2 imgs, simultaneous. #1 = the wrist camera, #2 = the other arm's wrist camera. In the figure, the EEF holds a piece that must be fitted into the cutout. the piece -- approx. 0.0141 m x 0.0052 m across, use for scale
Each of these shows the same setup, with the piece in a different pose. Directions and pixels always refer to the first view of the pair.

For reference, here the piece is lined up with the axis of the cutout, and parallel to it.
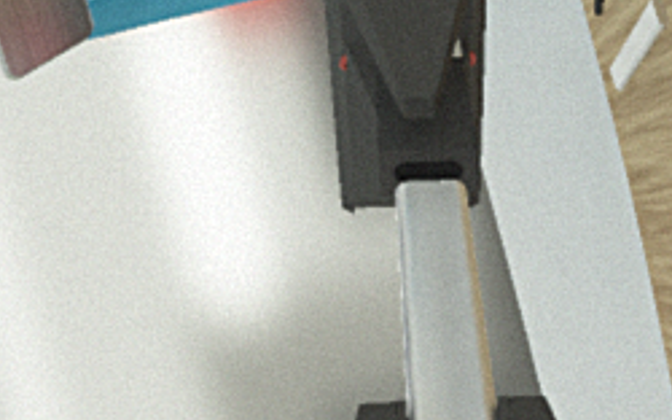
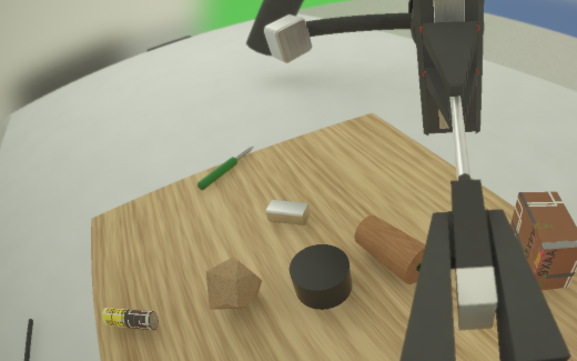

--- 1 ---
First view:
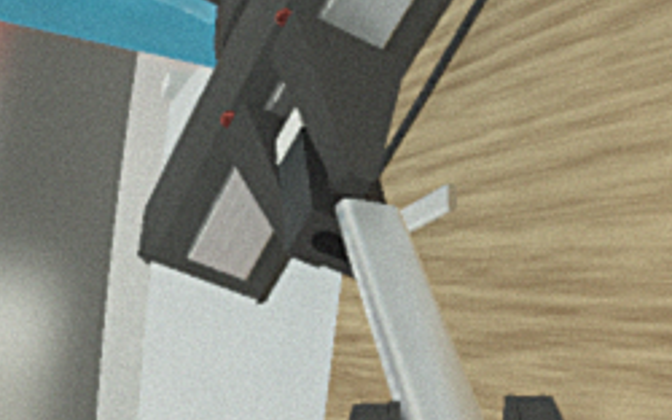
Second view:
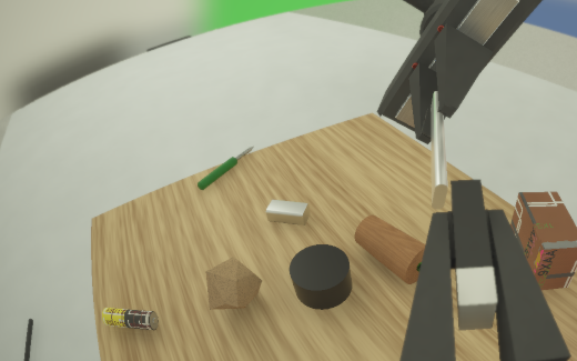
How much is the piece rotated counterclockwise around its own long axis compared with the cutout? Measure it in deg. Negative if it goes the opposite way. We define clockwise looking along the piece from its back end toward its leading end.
+12
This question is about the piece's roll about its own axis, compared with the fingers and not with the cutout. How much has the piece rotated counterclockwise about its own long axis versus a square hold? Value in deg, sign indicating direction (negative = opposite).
-22
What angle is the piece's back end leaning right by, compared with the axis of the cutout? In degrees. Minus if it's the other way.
+4
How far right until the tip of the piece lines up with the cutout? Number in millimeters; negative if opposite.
-6.8
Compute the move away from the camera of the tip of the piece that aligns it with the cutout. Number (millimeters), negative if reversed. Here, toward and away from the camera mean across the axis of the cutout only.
+7.9
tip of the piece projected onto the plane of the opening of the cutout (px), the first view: [368, 210]
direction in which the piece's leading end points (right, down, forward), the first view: [-0.21, -0.66, 0.72]

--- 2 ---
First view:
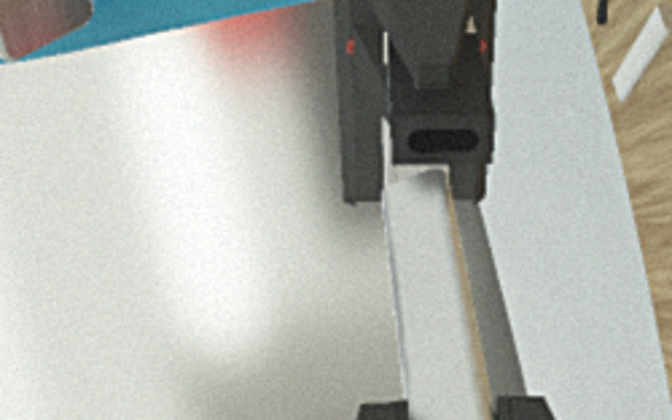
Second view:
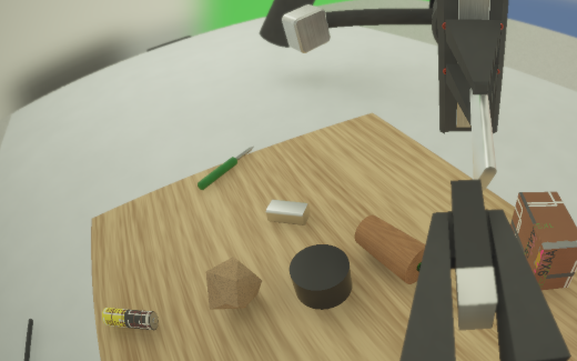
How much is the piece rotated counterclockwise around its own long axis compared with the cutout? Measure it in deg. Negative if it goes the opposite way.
+24
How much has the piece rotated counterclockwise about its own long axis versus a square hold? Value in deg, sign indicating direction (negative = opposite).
+23
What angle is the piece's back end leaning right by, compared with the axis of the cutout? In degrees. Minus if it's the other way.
+2
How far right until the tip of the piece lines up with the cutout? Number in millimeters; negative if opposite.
+6.8
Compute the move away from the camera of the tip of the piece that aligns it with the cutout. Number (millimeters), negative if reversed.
-7.4
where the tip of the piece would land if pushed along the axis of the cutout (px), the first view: [413, 175]
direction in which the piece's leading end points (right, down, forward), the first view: [-0.08, -0.75, 0.66]

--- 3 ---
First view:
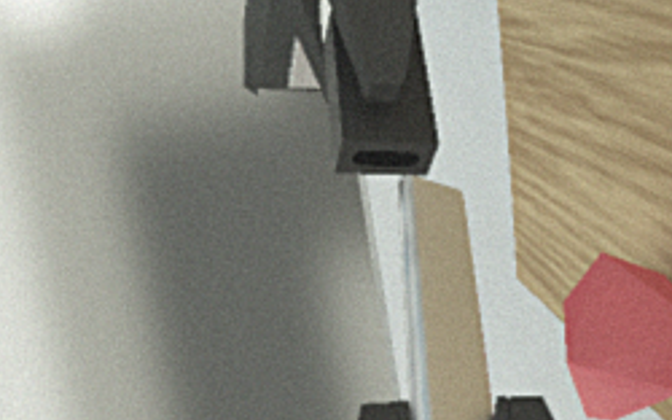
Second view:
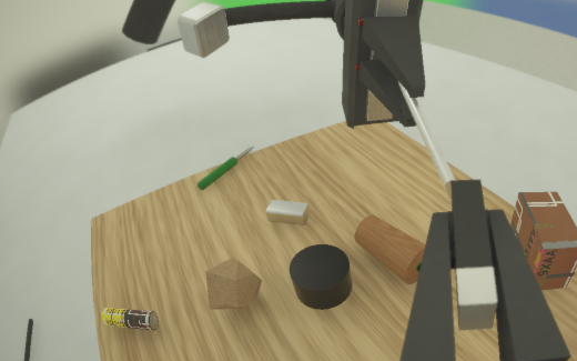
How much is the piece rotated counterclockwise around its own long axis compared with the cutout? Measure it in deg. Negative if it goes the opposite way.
-10
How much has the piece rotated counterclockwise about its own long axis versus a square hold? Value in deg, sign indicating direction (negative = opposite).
-22
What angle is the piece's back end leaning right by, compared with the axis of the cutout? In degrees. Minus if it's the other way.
-2
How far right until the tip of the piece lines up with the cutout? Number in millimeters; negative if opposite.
-8.2
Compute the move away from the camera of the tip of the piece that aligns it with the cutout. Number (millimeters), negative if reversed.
+2.6
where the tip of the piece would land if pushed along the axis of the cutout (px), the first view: [423, 146]
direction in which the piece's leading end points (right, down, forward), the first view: [-0.03, -0.73, 0.68]
